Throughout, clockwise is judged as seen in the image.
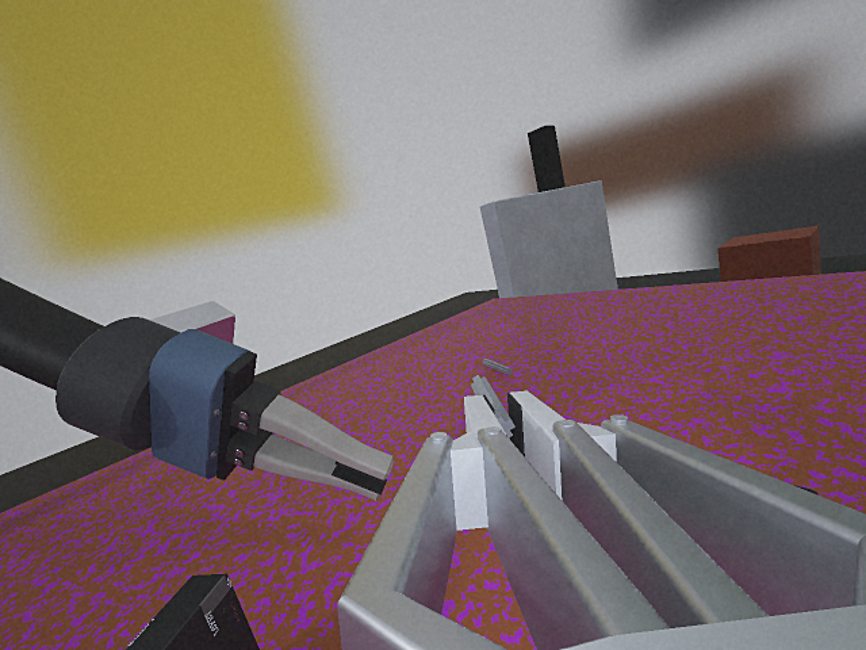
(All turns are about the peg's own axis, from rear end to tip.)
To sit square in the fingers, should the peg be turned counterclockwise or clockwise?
Clockwise
